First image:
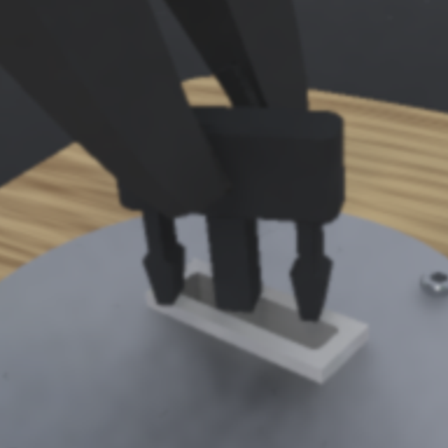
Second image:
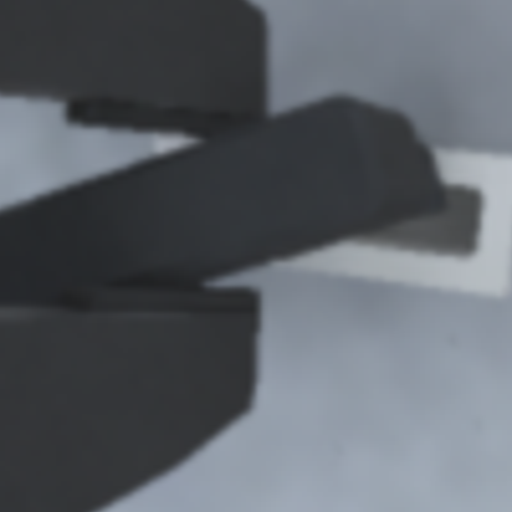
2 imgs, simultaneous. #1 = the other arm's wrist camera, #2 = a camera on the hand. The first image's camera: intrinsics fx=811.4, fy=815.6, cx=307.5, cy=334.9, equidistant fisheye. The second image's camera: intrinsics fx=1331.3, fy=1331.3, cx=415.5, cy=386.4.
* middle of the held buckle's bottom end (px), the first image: (239, 302)
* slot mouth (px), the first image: (251, 308)
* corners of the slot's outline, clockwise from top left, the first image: (169, 289), (196, 271), (341, 328), (316, 351)
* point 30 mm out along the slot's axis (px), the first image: (236, 150)
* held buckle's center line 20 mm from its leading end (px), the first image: (229, 199)
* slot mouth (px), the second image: (326, 205)
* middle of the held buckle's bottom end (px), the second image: (309, 220)
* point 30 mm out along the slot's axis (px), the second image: (204, 200)
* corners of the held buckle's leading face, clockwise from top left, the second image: (175, 229), (432, 147), (450, 210), (193, 289)
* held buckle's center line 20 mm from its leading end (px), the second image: (231, 218)
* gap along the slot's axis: 1.9 mm
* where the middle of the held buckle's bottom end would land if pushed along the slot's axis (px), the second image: (315, 220)
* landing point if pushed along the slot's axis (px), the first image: (240, 311)

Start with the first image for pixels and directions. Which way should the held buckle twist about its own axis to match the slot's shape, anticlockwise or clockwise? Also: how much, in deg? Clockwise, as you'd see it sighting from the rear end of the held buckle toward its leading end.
23° clockwise

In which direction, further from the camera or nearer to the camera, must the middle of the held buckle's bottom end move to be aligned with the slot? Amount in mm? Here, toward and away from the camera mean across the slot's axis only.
0.6 mm further

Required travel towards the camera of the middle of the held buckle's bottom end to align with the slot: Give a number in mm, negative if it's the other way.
-0.6

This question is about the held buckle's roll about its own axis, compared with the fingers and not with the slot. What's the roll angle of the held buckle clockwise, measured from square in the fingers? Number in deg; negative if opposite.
-19

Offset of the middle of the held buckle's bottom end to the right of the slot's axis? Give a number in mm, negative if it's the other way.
-1.9

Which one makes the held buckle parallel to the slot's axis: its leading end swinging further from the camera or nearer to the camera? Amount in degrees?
0°

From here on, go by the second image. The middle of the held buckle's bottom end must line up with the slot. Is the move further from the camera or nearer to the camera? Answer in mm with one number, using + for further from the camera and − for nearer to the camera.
-1.2

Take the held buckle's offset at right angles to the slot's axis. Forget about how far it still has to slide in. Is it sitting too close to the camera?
No

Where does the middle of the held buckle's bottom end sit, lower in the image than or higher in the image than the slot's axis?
lower
